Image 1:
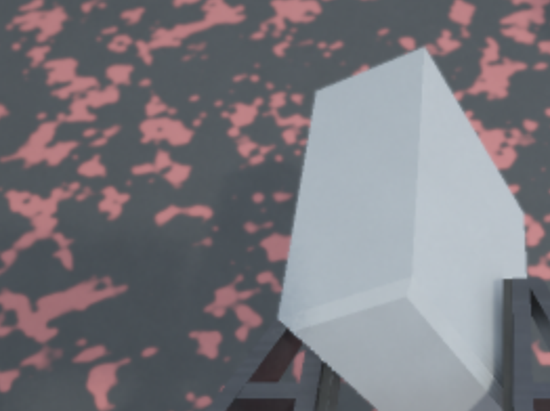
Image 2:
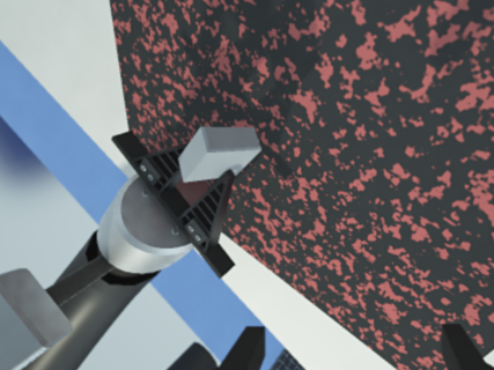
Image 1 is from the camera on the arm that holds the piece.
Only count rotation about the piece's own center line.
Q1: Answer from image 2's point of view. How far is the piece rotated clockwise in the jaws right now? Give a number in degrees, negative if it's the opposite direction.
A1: 23.8
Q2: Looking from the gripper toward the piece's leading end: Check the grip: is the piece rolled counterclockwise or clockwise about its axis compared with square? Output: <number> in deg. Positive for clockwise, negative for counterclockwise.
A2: -23.8
